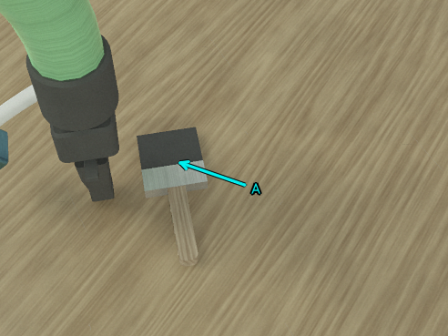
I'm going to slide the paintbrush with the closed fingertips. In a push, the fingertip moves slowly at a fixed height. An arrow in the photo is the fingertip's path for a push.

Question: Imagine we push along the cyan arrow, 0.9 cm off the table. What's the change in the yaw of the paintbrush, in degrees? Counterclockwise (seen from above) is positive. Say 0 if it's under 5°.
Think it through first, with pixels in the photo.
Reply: The push goes from (244, 184) to (180, 162).
In the photo, it goes mostly left.
The center of mass is at (174, 180).
The push's line passes above the center of mass.
Pushing left, above the center of mass, turns it counterclockwise.
Answer: 15
